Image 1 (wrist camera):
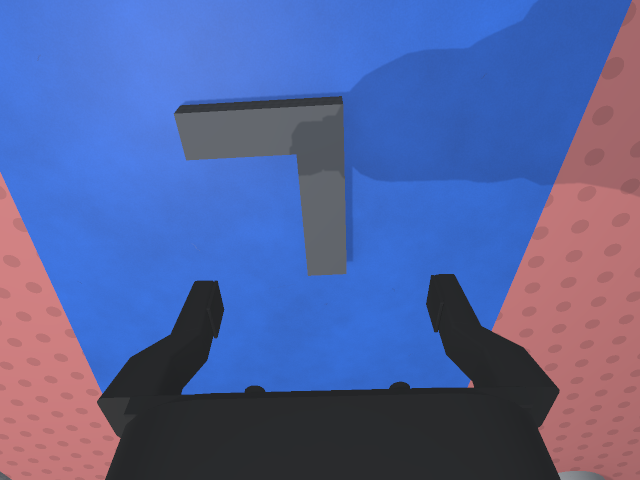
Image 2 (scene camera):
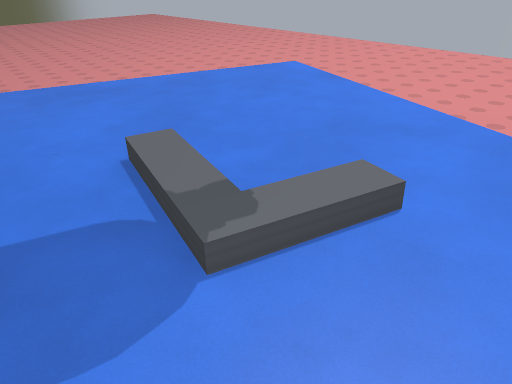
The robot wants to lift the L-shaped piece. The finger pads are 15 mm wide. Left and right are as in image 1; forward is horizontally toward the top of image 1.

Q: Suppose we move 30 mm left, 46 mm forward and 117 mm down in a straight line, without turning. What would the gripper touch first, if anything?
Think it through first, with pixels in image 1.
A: Path of the gripper's tip: [324, 292] to [262, 72]
Height above the table: 96 mm to -21 mm
After 93 mm, a finger hits the L-shaped piece at [194, 112].
Answer: The L-shaped piece
